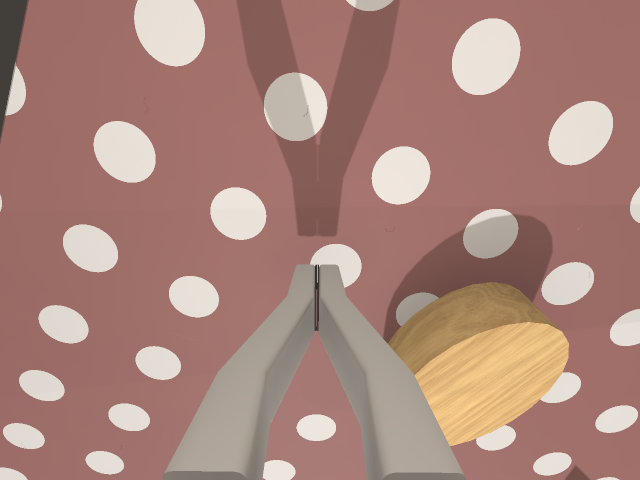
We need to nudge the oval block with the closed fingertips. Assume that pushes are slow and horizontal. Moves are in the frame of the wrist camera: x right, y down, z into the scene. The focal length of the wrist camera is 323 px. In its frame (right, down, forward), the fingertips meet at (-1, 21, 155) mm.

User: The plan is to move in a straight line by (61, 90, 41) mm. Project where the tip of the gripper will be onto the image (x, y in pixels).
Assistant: (418, 424)

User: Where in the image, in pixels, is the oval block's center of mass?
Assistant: (460, 366)

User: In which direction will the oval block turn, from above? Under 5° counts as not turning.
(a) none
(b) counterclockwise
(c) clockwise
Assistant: b
